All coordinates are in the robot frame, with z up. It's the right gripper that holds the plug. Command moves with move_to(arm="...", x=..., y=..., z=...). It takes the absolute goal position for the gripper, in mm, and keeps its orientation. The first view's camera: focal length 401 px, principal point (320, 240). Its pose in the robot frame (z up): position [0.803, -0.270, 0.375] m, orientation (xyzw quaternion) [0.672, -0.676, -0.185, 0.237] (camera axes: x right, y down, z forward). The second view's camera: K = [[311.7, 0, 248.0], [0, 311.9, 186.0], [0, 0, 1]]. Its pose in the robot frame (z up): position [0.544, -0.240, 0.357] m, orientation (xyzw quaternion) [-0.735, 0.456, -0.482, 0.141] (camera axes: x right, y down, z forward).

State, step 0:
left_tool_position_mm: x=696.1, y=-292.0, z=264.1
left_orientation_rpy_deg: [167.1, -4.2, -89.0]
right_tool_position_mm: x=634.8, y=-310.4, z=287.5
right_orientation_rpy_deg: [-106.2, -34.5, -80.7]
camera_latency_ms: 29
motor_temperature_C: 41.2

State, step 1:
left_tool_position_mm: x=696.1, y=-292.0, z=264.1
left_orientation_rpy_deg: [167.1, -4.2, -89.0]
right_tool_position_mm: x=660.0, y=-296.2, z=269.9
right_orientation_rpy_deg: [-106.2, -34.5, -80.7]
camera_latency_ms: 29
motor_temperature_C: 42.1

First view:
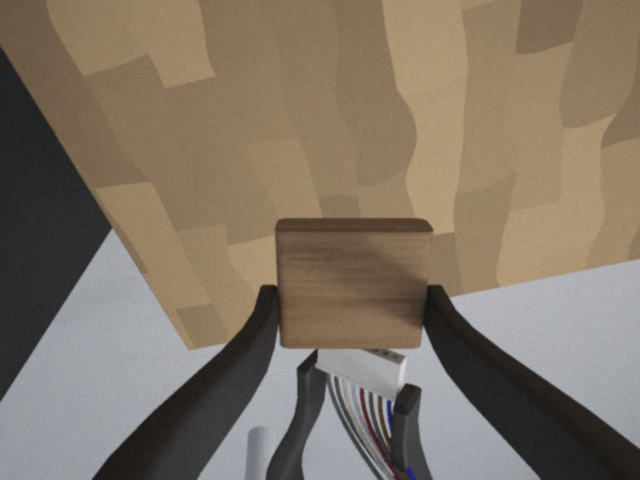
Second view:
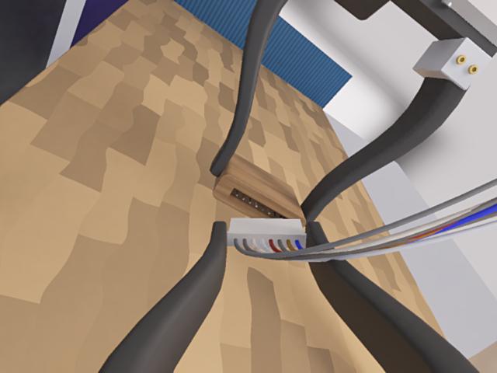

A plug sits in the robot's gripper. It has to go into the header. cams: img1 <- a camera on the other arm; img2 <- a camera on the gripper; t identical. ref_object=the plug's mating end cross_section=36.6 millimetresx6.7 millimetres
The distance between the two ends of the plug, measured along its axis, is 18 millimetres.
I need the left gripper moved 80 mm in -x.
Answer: move_to(arm="left", x=616.1, y=-292.0, z=264.1)
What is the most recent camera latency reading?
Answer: 29 ms
